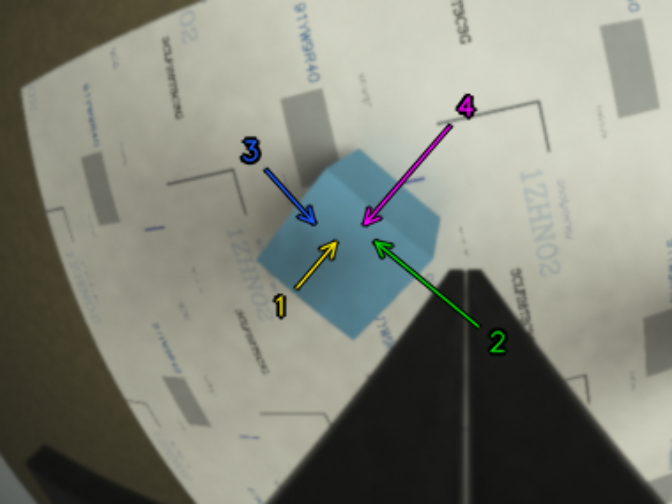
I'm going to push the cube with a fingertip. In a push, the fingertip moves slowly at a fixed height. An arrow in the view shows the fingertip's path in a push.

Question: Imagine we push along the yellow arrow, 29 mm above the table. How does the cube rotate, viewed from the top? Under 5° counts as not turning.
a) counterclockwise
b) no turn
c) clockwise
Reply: c
